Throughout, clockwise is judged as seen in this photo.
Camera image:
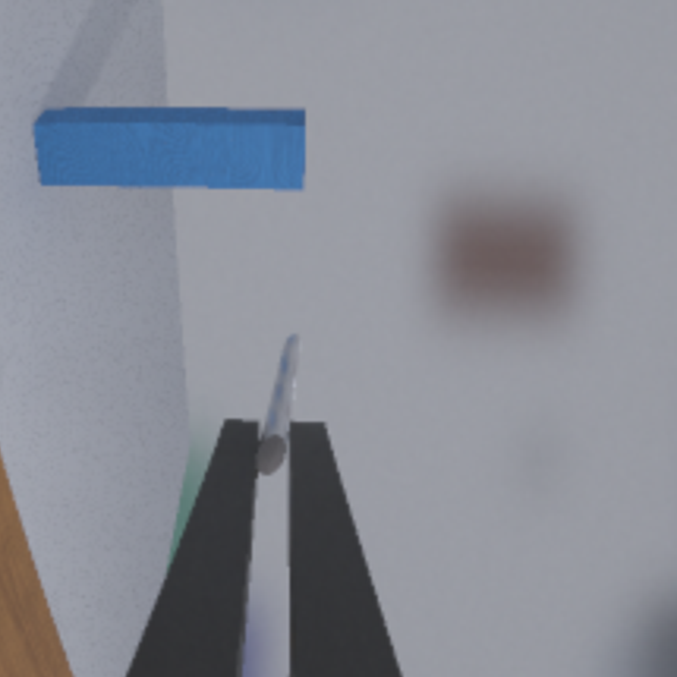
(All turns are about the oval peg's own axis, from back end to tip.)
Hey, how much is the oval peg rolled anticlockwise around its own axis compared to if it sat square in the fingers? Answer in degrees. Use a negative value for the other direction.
-19.0

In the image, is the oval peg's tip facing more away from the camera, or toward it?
away
